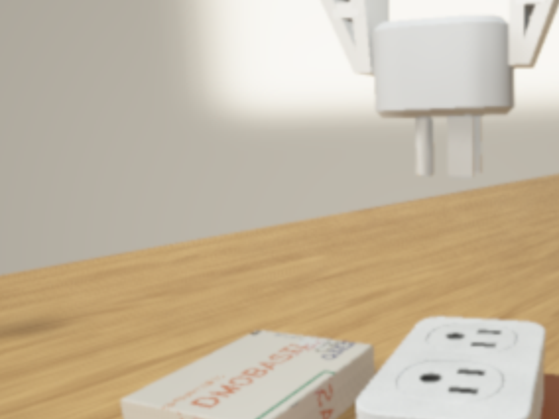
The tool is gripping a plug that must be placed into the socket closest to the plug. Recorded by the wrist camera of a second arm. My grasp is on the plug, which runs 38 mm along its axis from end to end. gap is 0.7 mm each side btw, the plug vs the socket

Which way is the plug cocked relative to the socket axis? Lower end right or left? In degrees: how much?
0°
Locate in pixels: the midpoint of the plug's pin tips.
(446, 175)
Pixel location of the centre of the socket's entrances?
(450, 379)
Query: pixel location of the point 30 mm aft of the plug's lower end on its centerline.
(444, 56)
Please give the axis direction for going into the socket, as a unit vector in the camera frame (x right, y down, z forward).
[0.03, 0.97, 0.25]
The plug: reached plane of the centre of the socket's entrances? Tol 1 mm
No
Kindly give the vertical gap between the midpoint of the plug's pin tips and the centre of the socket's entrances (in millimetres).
59.1 mm
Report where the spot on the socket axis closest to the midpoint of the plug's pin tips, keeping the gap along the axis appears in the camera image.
(445, 175)
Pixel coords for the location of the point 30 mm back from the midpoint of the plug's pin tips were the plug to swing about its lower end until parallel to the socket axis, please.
(444, 56)
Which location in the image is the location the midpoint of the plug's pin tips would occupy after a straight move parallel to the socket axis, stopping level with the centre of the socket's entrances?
(450, 379)
